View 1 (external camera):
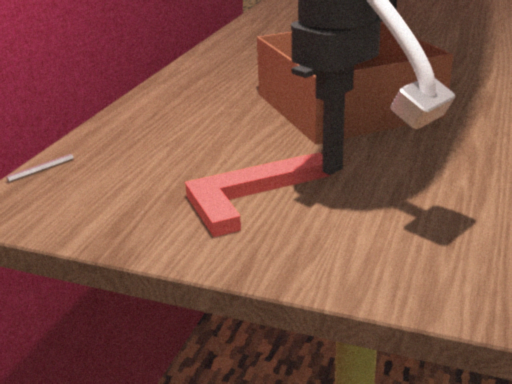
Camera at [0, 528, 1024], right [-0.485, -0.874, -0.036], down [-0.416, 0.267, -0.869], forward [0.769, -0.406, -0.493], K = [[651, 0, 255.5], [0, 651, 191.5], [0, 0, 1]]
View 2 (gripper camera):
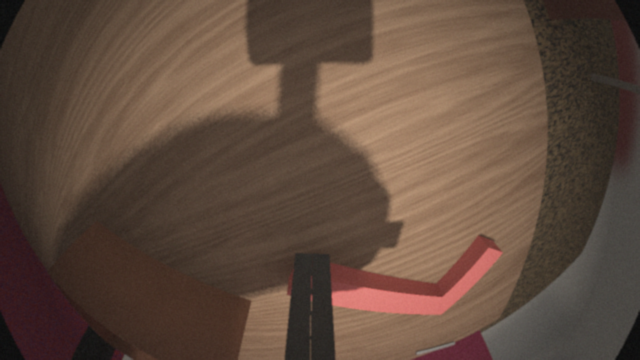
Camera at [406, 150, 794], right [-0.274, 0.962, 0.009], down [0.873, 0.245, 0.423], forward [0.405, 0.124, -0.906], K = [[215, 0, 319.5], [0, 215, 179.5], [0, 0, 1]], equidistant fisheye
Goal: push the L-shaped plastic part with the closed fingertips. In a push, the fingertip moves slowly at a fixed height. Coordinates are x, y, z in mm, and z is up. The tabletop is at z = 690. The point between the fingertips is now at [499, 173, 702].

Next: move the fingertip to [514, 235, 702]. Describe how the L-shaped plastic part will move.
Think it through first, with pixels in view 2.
The push goes from [312, 258] to [390, 285].
In view 2, it goes mostly right.
The center of mass is at [412, 288]. Projected to the push's height, it's at [413, 292].
The push's line passes through the center of mass.
Pushing right, through the center of mass, slides it with almost no turn.
Answer: It slides along with almost no turn.

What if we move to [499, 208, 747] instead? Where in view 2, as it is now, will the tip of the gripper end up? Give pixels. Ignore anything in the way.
[379, 329]

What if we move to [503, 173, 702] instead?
[310, 263]
